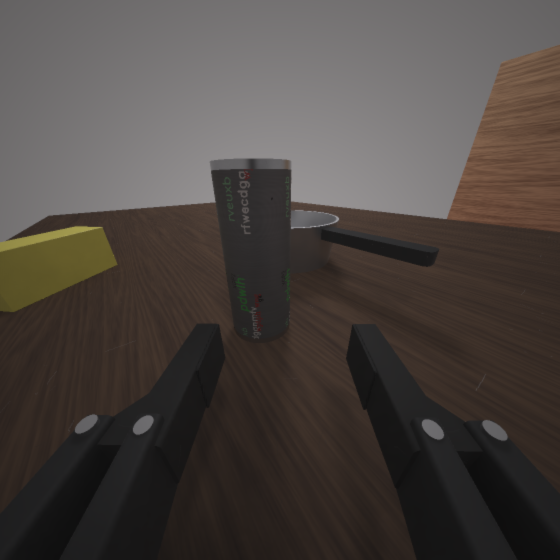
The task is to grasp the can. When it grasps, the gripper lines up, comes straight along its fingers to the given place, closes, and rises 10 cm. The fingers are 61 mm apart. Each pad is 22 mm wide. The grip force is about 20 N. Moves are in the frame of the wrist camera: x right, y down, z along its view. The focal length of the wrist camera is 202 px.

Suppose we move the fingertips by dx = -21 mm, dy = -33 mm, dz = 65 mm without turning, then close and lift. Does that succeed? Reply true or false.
true

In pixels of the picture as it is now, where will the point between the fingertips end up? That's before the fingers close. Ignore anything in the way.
[256, 275]

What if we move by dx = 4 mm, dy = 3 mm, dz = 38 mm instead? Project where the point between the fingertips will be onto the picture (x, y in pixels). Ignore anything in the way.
[289, 328]

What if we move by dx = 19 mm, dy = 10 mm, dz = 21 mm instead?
[317, 347]
